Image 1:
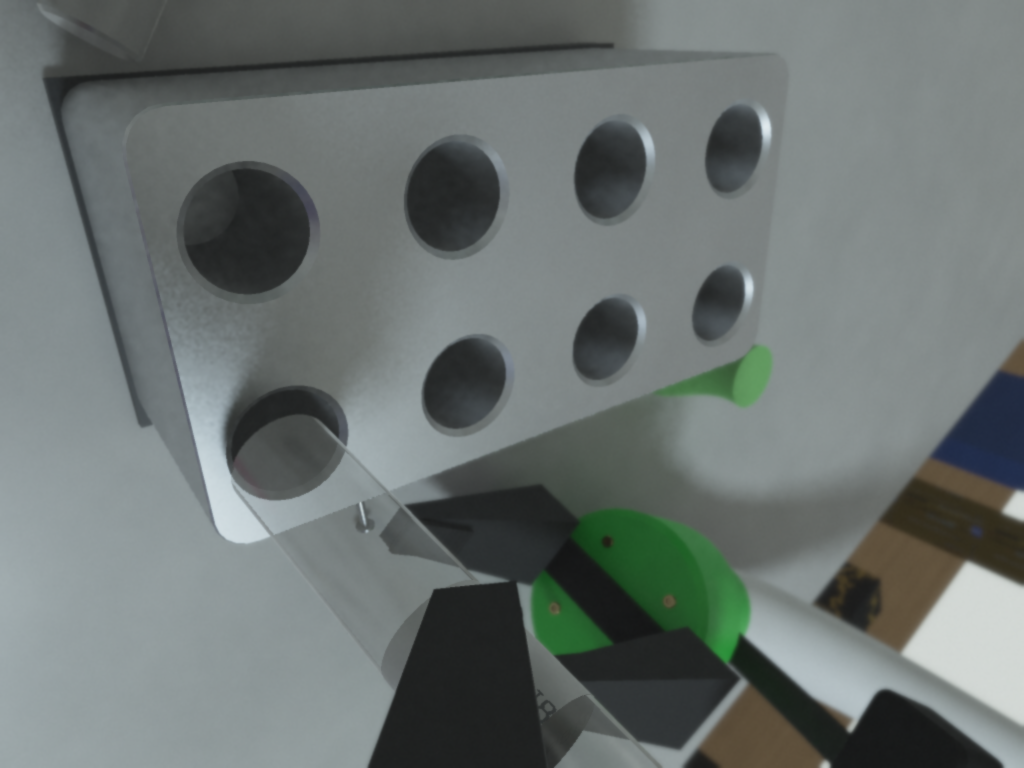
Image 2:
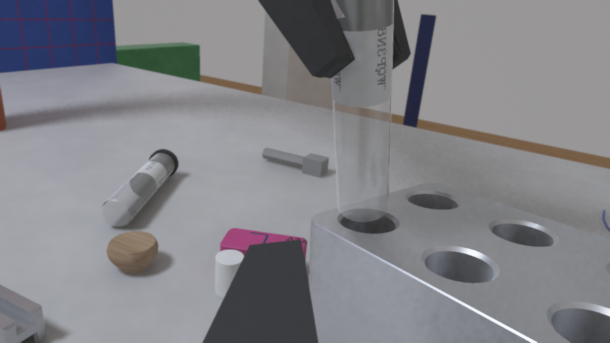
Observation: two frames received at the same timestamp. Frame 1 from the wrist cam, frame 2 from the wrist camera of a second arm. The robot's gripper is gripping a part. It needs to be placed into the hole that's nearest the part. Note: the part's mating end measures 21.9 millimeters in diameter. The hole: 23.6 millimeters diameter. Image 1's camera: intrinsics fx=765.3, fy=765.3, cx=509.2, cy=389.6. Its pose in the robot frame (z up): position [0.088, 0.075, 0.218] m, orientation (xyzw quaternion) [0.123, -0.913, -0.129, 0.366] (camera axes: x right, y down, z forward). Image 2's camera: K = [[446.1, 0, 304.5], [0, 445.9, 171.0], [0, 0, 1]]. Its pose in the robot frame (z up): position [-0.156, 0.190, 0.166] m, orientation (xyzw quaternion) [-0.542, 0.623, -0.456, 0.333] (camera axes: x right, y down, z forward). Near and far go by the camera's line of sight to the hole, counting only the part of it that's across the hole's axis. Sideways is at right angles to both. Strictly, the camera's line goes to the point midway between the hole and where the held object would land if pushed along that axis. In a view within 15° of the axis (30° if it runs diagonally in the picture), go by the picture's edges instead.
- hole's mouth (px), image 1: (289, 444)
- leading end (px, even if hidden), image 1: (279, 457)
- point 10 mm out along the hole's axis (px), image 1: (307, 463)
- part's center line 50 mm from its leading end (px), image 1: (426, 622)
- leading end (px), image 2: (363, 207)
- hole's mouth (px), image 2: (368, 220)
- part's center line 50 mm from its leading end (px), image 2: (361, 101)
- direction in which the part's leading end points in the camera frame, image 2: [0.08, 0.85, 0.53]
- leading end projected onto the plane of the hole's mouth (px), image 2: (362, 217)
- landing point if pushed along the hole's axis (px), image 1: (272, 448)

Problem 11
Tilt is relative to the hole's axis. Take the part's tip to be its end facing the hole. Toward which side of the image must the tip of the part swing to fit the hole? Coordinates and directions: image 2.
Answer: Left

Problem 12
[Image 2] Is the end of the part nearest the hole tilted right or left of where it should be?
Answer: right

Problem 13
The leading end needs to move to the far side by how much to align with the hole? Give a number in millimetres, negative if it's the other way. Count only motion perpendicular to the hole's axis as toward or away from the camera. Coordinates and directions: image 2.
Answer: -2.8

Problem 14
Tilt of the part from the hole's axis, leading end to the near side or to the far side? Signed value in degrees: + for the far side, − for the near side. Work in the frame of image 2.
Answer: 15

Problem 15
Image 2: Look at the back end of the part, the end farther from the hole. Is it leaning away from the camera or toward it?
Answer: Toward it

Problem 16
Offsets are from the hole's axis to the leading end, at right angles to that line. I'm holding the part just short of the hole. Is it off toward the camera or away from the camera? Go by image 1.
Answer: It's off toward the camera.
